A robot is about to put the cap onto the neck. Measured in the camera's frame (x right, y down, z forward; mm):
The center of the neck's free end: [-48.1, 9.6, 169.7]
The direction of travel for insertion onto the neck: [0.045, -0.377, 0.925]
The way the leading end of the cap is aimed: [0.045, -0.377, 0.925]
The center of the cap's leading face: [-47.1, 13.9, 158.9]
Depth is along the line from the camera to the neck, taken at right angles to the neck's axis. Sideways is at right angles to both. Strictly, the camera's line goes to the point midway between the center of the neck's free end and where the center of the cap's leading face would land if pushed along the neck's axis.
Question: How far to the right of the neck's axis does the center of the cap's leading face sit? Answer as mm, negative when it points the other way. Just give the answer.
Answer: +1.2
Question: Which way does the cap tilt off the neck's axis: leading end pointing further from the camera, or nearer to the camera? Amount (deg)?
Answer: 0°
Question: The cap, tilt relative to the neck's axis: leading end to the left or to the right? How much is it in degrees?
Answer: 0°
